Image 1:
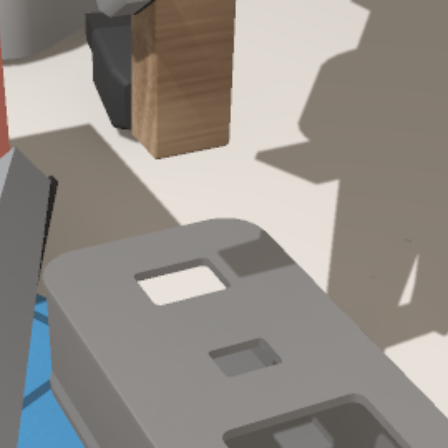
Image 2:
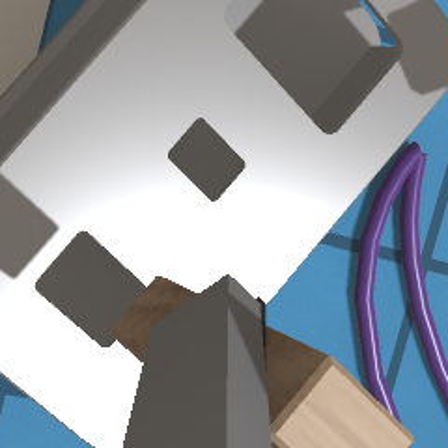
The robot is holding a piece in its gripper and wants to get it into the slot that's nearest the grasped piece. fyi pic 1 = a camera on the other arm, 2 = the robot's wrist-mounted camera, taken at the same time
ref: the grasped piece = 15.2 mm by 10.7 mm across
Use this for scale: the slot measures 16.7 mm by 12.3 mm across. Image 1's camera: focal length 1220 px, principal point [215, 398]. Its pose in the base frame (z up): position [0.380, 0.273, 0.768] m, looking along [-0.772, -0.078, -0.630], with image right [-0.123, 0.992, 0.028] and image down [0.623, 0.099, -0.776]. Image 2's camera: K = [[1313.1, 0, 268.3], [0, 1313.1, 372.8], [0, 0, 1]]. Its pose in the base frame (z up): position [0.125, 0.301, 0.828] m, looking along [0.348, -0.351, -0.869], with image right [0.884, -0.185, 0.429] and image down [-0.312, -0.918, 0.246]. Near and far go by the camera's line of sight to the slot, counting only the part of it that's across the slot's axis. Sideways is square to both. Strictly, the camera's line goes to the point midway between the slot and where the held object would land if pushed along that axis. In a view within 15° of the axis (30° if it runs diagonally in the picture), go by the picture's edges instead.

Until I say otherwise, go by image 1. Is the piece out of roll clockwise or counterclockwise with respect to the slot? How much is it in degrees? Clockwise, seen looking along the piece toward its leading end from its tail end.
0°
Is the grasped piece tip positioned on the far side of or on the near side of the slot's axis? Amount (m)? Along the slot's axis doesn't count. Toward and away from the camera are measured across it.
Near side, 0.0004 m
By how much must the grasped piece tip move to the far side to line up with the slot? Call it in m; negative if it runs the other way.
0.0004
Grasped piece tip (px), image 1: [180, 141]
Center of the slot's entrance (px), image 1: [182, 280]
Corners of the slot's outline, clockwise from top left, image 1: [131, 274], [206, 256], [233, 287], [156, 306]
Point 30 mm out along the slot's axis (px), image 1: [183, 145]
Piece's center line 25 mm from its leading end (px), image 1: [183, 9]
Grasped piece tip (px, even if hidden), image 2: [169, 336]
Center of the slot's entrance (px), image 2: [94, 290]
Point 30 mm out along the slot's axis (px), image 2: [162, 331]
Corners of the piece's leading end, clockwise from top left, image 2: [156, 278], [223, 340], [181, 391], [112, 331]
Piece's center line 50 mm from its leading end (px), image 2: [343, 436]
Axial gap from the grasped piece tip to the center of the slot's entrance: 0.0309 m
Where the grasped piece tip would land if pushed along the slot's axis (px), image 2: [98, 293]
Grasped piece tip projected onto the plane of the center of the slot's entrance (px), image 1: [179, 281]
